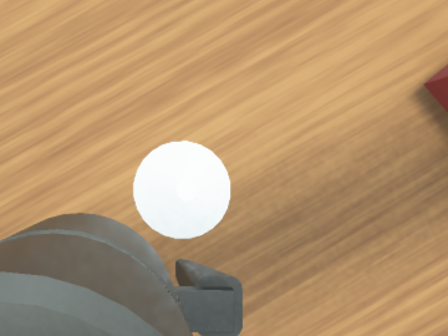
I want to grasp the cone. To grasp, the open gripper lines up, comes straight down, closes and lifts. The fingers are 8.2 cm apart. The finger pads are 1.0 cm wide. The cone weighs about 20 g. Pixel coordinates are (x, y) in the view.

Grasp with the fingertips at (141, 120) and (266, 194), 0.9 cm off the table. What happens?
A finger catches its edge, and pushes it aside.
